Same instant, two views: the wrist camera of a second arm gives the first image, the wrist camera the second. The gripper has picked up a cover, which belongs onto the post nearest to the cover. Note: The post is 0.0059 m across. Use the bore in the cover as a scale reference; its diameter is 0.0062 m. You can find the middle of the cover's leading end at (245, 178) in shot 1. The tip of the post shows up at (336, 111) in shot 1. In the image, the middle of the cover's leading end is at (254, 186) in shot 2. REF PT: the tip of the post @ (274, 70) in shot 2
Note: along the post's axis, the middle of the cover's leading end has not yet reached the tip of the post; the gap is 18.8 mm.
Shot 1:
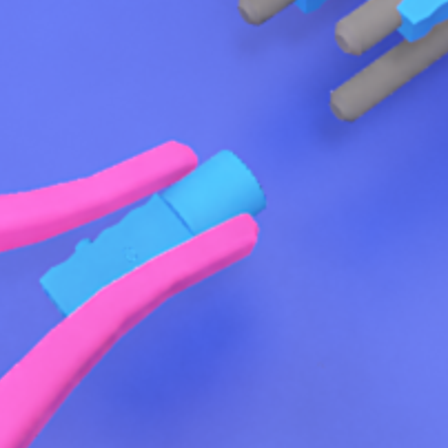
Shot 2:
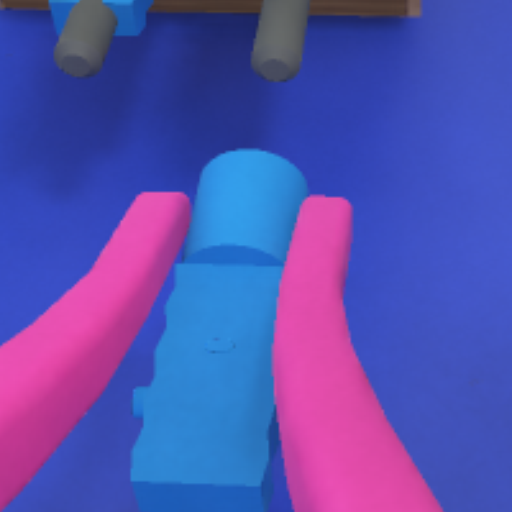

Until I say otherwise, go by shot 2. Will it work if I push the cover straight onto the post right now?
Yes. It's lined up and straight, so slide it straight on.
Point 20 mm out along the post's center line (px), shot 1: (239, 182)
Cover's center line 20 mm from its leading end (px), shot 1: (142, 253)
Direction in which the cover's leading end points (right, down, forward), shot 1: [0.78, -0.56, 0.29]
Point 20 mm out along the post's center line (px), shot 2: (252, 194)
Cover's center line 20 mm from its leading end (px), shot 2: (226, 345)
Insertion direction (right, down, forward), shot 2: [0.05, -0.65, 0.76]
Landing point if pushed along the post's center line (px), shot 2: (274, 70)
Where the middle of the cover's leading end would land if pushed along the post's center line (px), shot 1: (336, 111)
